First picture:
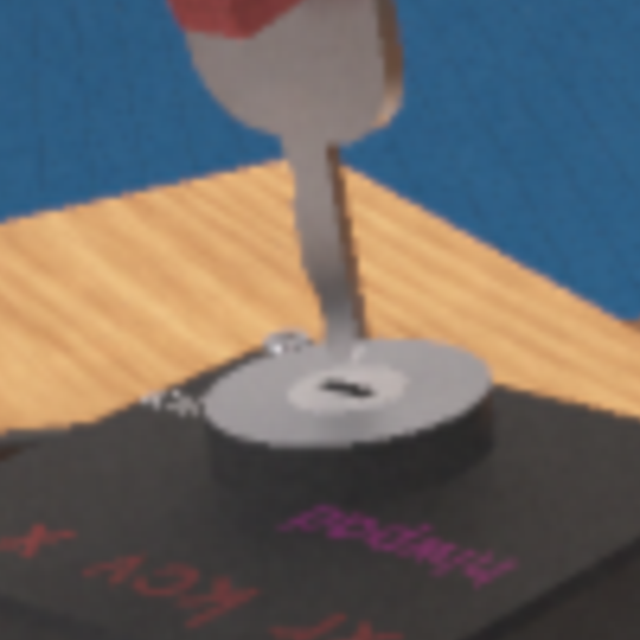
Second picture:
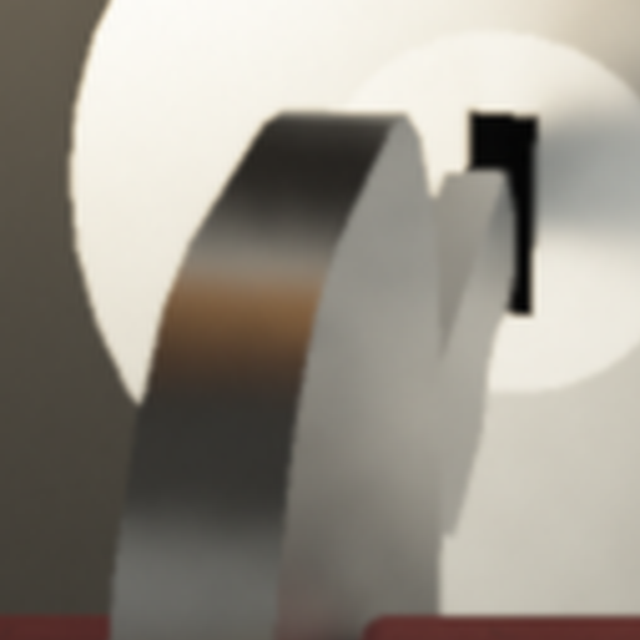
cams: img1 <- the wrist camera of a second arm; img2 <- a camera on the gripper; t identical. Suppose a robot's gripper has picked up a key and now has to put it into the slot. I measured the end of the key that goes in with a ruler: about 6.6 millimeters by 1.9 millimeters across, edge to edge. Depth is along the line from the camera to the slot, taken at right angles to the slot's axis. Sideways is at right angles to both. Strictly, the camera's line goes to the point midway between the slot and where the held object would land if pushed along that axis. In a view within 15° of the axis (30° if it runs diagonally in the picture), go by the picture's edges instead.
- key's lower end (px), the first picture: (344, 361)
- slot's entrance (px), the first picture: (348, 389)
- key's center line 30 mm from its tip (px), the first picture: (300, 93)
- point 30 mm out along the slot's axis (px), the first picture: (319, 114)
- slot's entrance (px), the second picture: (500, 213)
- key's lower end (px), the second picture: (484, 243)
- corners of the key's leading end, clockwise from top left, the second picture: (454, 213), (513, 215), (513, 273), (454, 271)
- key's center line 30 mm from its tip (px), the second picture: (361, 613)
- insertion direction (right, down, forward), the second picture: [0.24, -0.21, 0.95]
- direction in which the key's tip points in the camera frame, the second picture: [0.16, -0.21, 0.97]
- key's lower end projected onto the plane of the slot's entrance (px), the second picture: (500, 215)
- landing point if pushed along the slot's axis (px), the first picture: (347, 389)
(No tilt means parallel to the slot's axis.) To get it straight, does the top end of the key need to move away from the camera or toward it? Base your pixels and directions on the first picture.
Away
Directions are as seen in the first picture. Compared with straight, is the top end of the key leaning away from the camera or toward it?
Toward
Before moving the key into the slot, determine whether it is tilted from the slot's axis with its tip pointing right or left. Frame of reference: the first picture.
right
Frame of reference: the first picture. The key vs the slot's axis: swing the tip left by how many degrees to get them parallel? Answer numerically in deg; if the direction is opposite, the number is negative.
3
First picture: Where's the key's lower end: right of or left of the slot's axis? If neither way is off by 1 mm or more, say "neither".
neither
